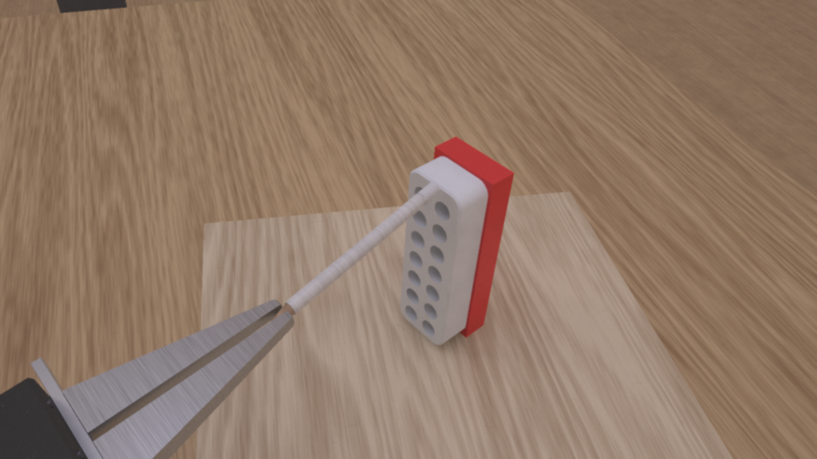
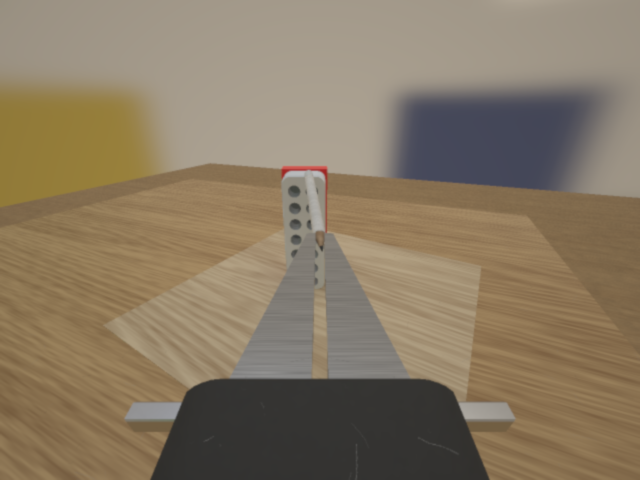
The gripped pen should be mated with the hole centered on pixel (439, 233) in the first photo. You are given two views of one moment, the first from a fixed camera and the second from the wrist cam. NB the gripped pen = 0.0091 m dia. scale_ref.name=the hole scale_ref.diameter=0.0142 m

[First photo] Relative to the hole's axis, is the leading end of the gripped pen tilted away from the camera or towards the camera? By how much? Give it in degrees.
towards, 3°

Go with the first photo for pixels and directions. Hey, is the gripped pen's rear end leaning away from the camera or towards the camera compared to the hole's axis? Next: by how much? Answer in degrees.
away, 3°

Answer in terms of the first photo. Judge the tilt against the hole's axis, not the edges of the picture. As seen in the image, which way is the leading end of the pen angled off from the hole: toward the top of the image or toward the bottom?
top

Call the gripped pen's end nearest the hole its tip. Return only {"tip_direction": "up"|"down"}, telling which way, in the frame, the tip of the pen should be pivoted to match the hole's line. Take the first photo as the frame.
{"tip_direction": "down"}

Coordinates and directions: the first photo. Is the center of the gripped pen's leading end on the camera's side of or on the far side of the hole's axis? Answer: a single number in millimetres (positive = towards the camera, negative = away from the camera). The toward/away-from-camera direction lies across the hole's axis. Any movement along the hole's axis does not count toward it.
30
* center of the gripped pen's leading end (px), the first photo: x=435, y=187
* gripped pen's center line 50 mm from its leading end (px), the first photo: x=381, y=232
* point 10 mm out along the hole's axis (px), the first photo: x=429, y=239
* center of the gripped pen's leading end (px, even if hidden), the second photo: x=308, y=174
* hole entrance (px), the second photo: x=312, y=208
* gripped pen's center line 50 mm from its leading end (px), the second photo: x=311, y=192
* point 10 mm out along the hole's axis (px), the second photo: x=311, y=211
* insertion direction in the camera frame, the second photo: [0.00, -0.42, 0.91]
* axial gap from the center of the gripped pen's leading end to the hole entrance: 6 mm
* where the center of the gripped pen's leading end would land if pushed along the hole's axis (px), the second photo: x=308, y=172
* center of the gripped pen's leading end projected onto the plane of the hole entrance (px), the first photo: x=441, y=184

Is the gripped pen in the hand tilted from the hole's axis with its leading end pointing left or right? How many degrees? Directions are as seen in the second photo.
left, 6°

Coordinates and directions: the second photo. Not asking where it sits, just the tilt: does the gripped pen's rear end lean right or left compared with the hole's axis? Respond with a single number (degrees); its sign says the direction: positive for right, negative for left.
6

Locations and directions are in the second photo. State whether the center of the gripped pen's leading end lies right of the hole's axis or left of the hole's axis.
left
